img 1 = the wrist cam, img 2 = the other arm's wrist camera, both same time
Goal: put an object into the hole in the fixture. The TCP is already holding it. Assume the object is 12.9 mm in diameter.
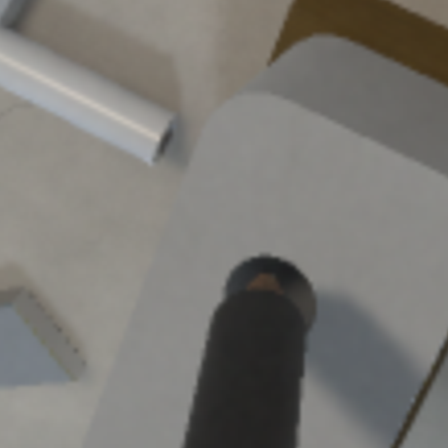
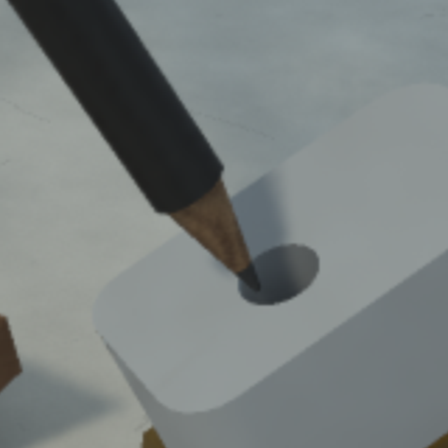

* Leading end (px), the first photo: (267, 272)
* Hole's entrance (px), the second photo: (278, 274)
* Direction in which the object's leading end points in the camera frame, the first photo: [0.11, -0.41, 0.90]
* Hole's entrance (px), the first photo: (269, 302)
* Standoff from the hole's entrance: 1.4 mm
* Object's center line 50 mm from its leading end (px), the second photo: (88, 39)
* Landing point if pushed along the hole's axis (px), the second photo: (260, 295)
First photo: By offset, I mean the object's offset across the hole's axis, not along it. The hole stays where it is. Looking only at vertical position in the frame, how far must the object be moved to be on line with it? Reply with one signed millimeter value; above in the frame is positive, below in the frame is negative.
-5.1 mm
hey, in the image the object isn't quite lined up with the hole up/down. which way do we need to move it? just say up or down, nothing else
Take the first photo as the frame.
down
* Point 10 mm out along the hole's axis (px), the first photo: (249, 328)
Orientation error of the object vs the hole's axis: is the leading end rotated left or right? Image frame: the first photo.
Left
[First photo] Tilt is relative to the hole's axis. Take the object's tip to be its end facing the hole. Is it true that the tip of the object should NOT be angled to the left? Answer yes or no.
yes
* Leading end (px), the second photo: (257, 289)
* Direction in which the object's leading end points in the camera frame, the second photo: [0.52, 0.69, 0.50]
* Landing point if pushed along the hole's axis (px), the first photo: (269, 269)
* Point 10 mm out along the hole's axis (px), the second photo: (258, 230)
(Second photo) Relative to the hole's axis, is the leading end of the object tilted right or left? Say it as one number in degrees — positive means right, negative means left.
8
